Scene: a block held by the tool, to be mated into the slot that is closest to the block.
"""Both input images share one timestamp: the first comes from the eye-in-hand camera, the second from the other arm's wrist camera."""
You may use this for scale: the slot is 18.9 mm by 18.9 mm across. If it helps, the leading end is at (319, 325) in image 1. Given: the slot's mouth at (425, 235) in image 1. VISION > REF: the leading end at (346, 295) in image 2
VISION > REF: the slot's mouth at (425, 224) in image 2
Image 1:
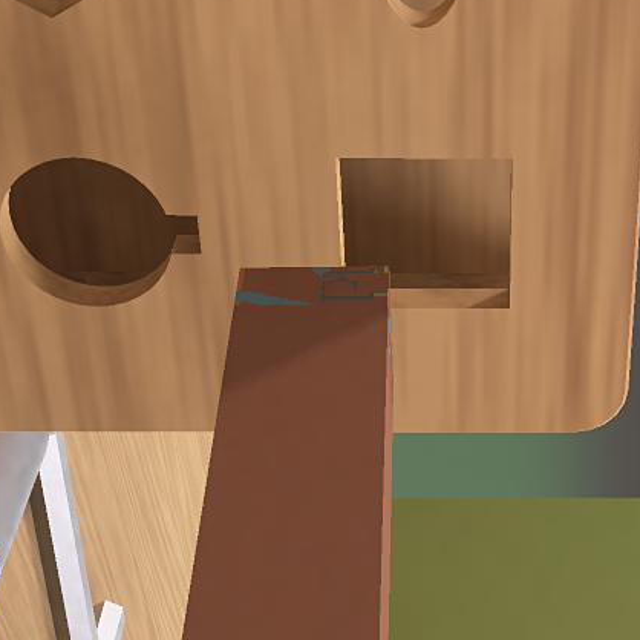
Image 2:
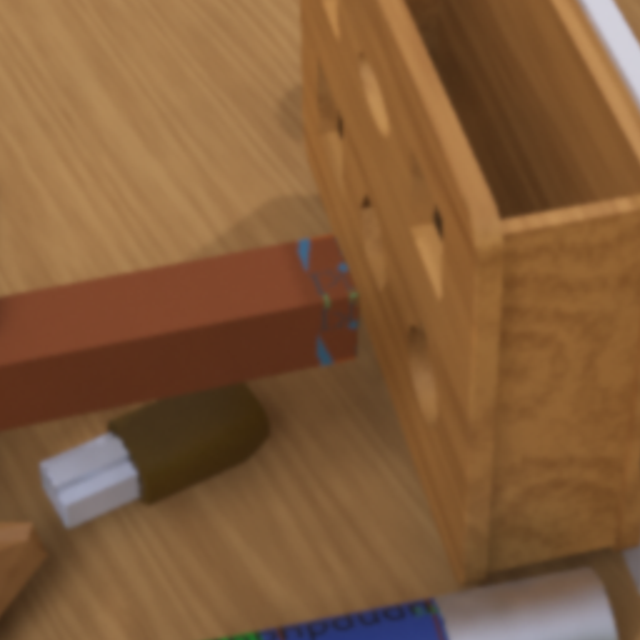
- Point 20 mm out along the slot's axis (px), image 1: (420, 335)
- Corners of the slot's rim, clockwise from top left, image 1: (335, 158), (512, 159), (509, 308), (343, 308)
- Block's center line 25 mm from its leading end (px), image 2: (200, 324)
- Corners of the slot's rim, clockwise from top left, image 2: (411, 145), (442, 221), (440, 303), (410, 227)
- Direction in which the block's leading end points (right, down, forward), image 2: [0.96, -0.15, 0.24]
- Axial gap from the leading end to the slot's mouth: 14.5 mm
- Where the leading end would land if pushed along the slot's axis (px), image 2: (428, 280)
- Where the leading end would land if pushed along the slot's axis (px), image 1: (329, 254)
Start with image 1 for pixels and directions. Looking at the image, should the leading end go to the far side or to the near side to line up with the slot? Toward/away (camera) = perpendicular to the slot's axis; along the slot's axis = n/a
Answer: Near side
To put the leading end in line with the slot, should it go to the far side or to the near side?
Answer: Near side
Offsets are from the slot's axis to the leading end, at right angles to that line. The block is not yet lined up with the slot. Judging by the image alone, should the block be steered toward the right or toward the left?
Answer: Toward the right
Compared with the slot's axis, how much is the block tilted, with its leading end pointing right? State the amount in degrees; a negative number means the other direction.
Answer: -2
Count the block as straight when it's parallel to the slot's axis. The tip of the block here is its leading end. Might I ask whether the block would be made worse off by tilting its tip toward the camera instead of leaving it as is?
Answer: Yes
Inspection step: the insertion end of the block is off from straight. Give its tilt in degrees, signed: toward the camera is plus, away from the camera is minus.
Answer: 2°
